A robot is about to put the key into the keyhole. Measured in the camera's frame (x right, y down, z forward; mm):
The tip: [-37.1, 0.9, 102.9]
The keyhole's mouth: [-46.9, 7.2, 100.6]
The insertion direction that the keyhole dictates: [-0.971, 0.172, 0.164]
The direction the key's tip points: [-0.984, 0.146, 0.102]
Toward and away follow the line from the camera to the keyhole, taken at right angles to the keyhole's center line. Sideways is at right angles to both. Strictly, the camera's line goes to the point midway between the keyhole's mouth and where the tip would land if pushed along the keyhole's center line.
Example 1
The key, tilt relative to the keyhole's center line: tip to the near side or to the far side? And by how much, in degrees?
Near side, 4 deg

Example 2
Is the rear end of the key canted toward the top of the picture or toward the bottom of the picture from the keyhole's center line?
Down

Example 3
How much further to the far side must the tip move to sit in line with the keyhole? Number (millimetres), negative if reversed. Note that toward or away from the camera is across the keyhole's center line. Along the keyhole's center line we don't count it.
-4.1

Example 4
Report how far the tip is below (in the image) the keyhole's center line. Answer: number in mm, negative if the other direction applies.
-4.4
